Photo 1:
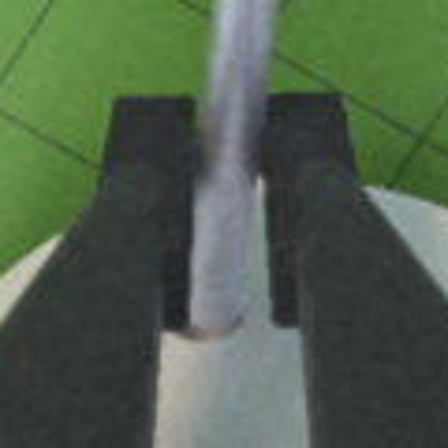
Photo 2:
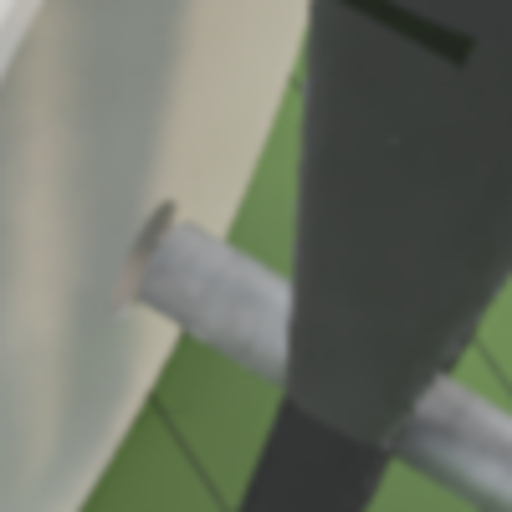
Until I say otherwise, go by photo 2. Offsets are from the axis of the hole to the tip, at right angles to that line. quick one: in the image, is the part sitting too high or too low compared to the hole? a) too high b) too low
a
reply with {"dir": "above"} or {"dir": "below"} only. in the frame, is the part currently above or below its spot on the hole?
{"dir": "above"}
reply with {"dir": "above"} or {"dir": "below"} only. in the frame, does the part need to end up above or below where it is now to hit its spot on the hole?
{"dir": "below"}
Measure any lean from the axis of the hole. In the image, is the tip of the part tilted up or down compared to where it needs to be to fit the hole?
up
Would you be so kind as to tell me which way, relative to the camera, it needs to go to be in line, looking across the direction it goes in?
Away from the camera
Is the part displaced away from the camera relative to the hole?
No
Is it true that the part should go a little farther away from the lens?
Yes
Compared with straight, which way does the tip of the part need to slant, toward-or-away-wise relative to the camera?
Toward the camera
